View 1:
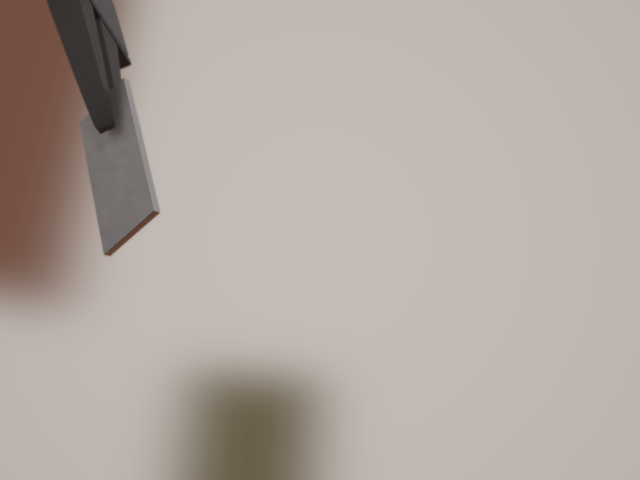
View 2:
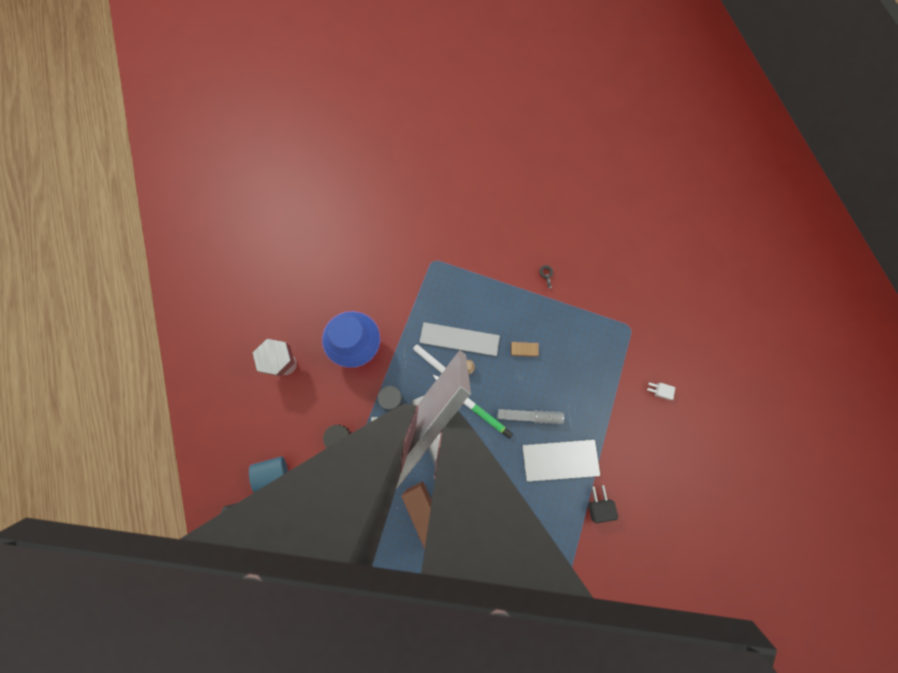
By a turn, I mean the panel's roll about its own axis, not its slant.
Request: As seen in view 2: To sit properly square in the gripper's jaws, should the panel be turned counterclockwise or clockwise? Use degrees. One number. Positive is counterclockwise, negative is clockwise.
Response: 30
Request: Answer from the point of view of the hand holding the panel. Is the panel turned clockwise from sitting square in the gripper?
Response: Yes
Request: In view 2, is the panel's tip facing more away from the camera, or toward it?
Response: Away
